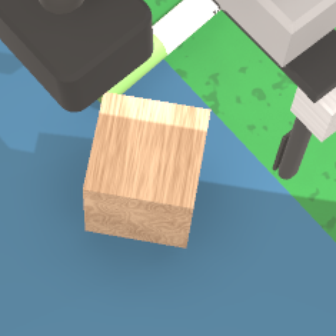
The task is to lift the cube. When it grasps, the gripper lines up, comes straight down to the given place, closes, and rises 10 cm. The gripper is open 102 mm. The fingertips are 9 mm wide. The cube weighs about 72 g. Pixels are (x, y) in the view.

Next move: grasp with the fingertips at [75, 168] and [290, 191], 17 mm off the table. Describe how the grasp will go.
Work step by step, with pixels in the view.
Way in: clear.
The fingers overlap it by 32 mm from their tips.
Width at the pads: 49 mm
Once gripped, the pads press on it head-on.
Weight: about 72 g
Center of mass: [146, 172], 1 mm horizontally from the middle of where it's gripped
The pads can hold that.
Answer: It's held firmly, and lifts cleanly.
